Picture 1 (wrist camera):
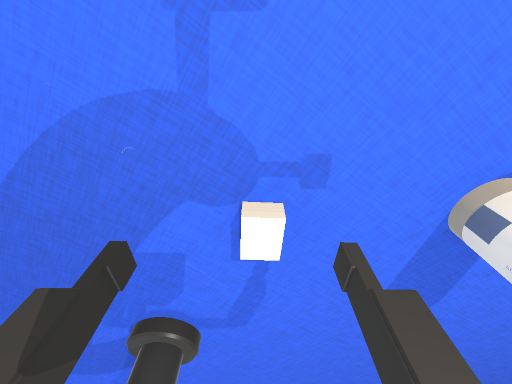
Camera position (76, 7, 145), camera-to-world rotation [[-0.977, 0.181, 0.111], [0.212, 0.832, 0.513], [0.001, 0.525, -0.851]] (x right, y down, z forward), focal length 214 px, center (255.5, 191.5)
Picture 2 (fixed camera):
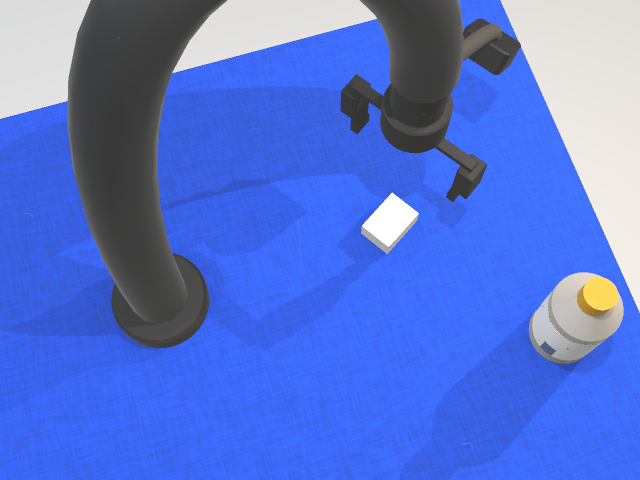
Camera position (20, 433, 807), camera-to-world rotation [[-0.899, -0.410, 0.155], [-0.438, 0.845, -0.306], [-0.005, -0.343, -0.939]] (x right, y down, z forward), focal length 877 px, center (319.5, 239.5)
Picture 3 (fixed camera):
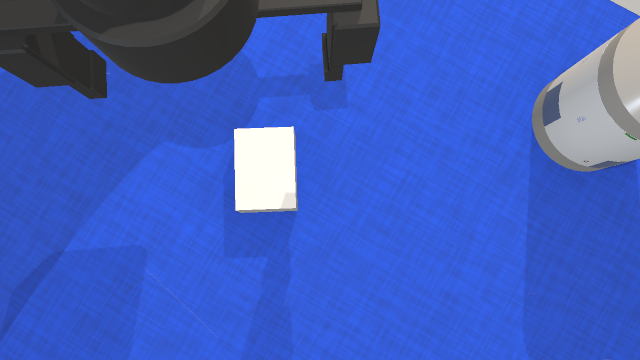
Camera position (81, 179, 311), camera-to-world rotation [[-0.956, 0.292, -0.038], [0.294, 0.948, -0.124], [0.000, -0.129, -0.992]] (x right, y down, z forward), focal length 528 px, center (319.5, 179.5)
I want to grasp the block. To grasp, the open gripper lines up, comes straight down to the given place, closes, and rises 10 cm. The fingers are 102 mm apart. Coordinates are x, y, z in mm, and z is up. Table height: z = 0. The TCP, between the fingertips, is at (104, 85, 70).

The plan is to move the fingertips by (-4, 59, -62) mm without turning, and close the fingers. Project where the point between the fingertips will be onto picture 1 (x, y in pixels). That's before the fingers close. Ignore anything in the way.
(262, 244)

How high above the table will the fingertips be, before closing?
9 mm

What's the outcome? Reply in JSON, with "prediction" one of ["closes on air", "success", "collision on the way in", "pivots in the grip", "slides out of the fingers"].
{"prediction": "success"}
